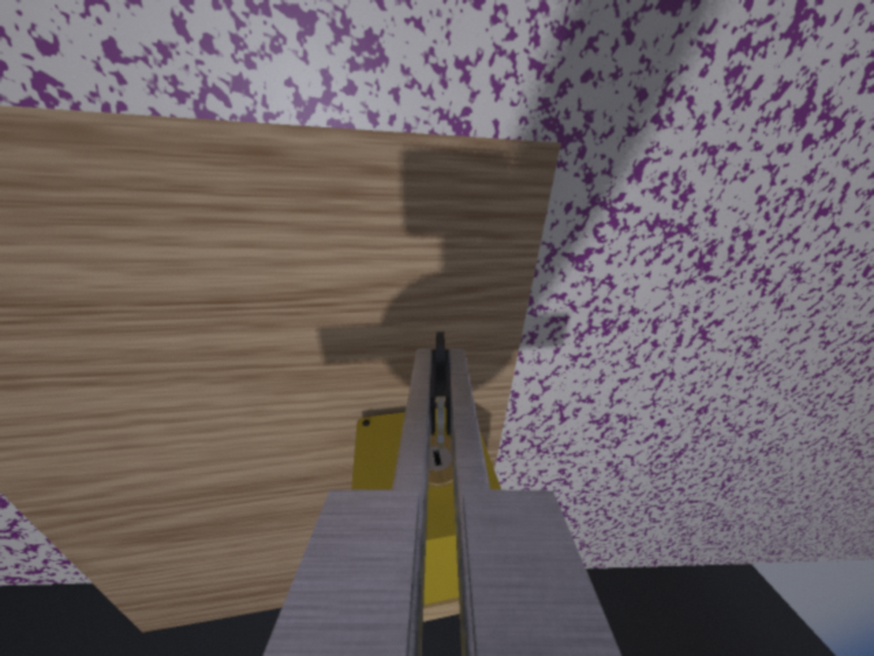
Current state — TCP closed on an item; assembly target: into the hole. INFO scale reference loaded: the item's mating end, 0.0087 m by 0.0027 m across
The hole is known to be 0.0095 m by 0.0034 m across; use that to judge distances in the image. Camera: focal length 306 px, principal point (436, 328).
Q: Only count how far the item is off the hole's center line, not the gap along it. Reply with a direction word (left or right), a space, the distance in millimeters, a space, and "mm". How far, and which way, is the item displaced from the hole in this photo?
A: right 1.8 mm
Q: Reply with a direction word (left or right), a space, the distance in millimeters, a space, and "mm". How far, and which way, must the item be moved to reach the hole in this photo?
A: left 1.8 mm
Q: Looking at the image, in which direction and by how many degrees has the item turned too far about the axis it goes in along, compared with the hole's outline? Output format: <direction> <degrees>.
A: clockwise 10
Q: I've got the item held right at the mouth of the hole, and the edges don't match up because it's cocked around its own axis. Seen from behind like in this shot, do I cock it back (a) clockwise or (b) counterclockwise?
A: b
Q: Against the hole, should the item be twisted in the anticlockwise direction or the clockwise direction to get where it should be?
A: anticlockwise
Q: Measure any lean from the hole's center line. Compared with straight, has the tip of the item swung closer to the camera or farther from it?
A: closer
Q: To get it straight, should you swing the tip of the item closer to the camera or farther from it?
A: farther
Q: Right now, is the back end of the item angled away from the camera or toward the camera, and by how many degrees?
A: Away from the camera, 9 degrees
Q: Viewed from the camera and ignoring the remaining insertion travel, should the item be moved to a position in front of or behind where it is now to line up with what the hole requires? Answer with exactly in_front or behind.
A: behind
